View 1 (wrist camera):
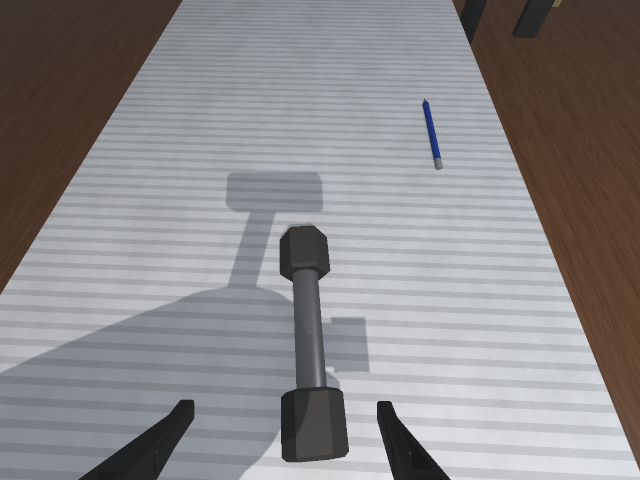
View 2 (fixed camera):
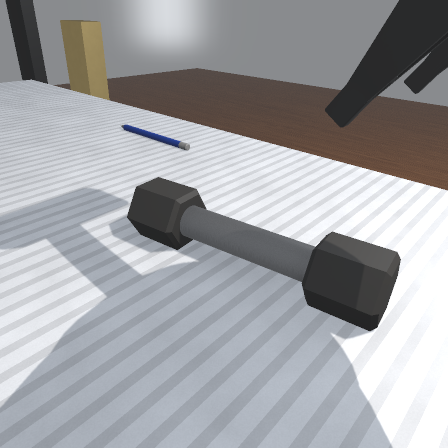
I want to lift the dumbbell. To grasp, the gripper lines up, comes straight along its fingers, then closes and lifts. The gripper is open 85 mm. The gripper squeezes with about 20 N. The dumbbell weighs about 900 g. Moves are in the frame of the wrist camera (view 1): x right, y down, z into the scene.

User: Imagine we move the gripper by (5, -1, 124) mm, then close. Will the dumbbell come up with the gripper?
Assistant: Yes.

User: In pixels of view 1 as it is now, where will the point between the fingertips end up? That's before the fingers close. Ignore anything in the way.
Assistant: (307, 330)

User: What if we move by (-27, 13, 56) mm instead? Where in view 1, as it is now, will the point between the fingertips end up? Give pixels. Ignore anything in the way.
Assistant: (253, 383)

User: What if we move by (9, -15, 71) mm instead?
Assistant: (309, 333)
